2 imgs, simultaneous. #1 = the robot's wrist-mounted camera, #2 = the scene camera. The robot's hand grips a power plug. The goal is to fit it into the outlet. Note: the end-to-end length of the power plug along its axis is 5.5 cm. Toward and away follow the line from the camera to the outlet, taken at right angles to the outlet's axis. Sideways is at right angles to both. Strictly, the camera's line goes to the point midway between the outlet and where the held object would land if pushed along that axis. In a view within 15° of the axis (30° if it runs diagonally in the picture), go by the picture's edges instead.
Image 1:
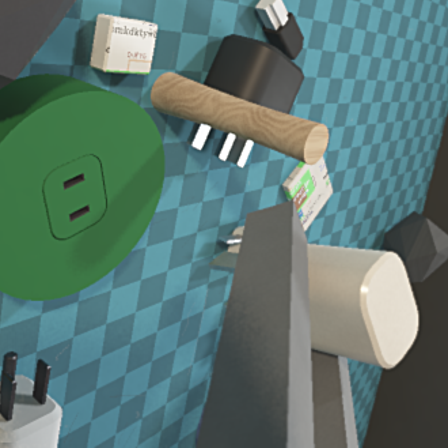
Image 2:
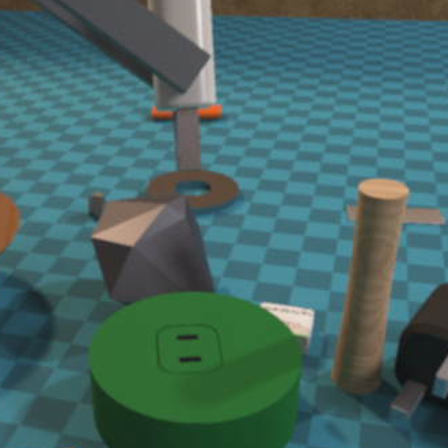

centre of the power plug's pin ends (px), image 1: (224, 279)
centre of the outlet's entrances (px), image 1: (76, 197)
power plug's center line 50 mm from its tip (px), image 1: (374, 306)
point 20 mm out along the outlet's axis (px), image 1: (114, 218)
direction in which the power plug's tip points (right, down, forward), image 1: [-0.74, 0.07, 0.67]
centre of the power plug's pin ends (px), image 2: (188, 170)
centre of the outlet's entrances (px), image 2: (188, 348)
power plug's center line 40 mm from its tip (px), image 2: (180, 34)
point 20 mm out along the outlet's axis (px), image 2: (188, 300)
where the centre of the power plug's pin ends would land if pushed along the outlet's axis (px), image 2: (188, 348)
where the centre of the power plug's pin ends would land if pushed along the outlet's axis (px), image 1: (76, 197)
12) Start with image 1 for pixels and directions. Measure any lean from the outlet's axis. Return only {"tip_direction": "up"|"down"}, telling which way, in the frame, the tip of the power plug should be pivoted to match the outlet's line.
{"tip_direction": "up"}
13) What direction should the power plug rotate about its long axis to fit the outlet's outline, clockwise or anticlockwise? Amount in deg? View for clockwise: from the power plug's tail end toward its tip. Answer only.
clockwise, 3°
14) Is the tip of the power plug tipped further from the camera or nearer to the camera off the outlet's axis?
further
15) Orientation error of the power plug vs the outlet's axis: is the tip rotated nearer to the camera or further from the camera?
further
